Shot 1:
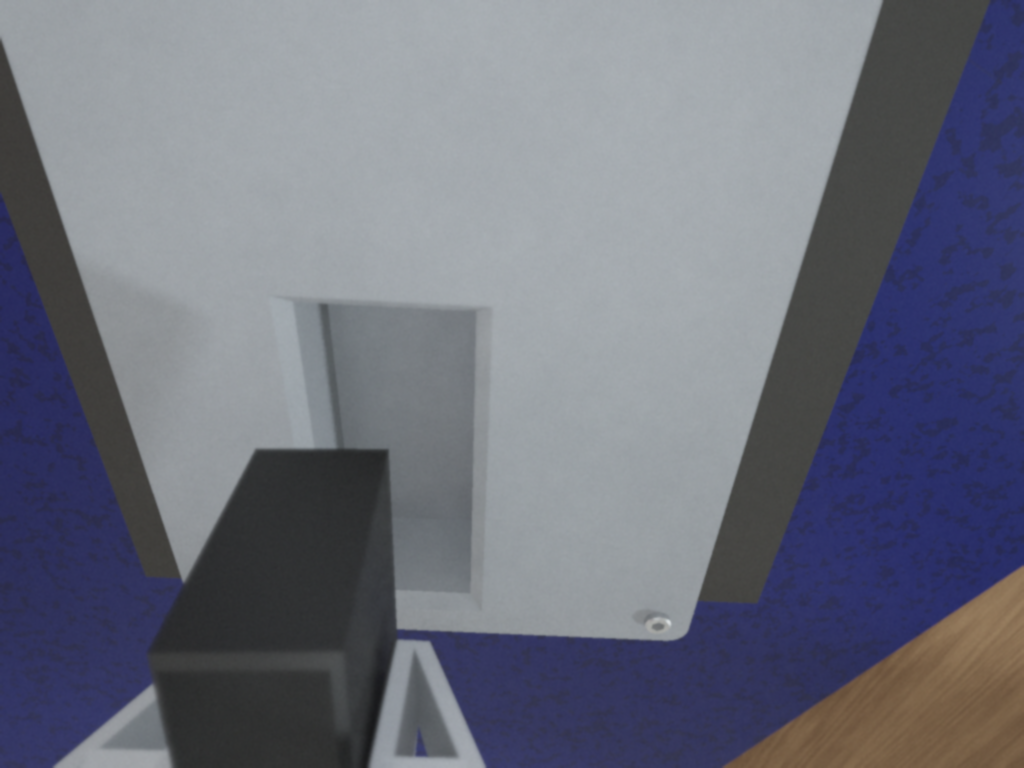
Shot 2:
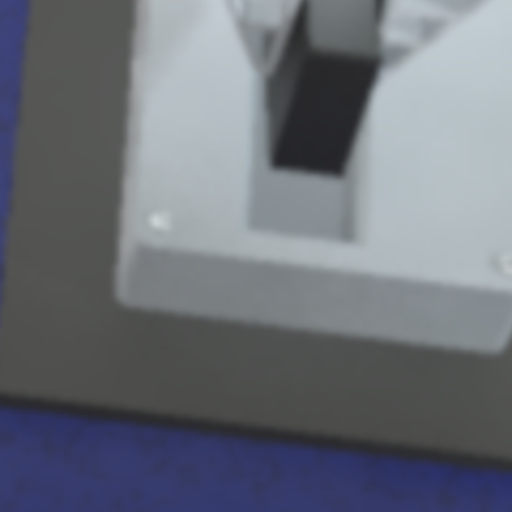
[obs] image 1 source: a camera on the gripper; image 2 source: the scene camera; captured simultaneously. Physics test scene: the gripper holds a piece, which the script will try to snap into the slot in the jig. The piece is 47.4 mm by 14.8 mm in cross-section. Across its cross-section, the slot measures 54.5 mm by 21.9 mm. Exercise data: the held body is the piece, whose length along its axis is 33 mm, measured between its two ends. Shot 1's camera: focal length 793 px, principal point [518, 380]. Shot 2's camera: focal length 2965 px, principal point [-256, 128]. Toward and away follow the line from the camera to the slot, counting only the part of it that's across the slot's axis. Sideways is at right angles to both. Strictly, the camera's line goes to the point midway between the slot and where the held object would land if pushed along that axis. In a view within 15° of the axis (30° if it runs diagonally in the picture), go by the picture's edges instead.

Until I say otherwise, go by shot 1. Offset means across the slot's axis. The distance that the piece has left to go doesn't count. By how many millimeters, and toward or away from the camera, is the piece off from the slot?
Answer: 6.5 mm away from the camera.

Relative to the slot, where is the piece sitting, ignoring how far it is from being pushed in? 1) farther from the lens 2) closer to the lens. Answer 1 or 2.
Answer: 1

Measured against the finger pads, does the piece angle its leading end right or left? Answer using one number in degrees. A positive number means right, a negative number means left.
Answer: -2

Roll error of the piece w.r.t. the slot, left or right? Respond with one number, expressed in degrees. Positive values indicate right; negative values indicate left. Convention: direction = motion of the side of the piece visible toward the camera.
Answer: -1

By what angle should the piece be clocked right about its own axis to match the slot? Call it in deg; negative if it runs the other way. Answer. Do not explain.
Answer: 1

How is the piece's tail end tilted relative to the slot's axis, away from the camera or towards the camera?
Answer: Towards

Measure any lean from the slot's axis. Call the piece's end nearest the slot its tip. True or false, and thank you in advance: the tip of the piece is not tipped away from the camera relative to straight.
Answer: False

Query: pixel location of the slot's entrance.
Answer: [393, 479]

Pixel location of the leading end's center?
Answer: [338, 609]

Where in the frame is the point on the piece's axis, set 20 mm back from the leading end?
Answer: [305, 742]

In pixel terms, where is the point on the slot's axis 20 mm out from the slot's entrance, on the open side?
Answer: [369, 600]

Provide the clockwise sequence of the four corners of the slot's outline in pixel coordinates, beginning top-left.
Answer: [288, 310], [475, 320], [469, 603], [332, 597]

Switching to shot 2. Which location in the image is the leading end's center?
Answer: [299, 93]

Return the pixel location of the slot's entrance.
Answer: [307, 118]

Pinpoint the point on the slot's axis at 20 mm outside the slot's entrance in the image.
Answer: [326, 66]

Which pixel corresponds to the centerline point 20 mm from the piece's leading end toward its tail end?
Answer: [323, 20]

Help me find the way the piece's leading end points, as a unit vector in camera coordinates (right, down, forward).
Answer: [-0.10, 0.70, 0.71]

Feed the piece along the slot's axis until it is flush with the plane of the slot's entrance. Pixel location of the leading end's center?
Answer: [283, 138]

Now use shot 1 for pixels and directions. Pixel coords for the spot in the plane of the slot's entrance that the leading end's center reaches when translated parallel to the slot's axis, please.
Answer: [361, 506]

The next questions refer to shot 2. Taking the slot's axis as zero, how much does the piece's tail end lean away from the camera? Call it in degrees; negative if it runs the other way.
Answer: 14

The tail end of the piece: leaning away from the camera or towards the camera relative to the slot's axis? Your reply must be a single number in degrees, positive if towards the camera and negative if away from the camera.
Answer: -14
